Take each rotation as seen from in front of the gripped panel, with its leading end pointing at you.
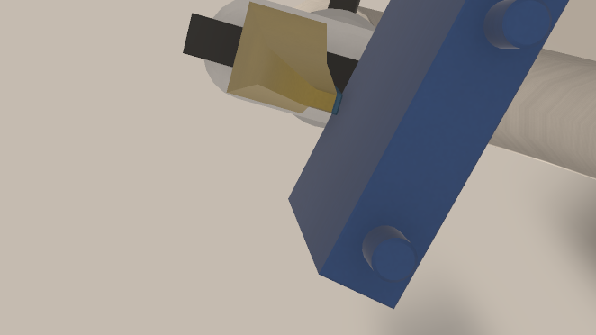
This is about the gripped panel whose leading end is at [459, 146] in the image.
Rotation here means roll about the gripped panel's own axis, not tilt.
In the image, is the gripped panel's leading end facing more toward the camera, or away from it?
Toward
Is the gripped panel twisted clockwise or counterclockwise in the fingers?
Clockwise
